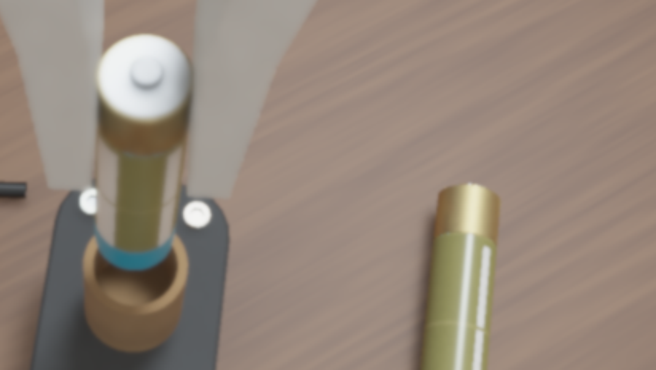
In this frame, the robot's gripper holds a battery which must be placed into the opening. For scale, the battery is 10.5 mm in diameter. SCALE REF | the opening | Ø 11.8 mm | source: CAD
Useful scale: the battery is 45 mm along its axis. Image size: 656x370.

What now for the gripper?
It's lined up and straight, so guide it straight in.
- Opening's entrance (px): (135, 264)
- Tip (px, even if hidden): (134, 233)
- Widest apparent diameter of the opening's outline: 85 px
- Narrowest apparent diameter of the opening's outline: 80 px
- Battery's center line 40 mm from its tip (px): (144, 93)
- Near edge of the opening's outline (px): (133, 305)
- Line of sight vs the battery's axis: 22.3°
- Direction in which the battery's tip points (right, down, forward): [-0.06, 0.46, 0.89]
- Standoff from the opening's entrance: 11.0 mm
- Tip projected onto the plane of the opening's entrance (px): (132, 263)
